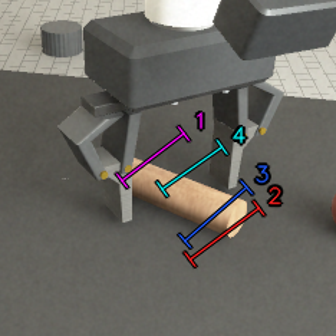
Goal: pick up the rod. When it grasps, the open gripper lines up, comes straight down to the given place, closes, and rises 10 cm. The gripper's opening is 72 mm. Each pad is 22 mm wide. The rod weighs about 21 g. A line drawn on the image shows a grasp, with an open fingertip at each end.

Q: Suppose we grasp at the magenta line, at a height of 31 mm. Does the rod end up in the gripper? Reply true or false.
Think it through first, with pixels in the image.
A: Open fingertips: (122, 180) and (183, 133)
Way in: clear.
Between the pads: nothing. They close 8 mm short of it.
Answer: false
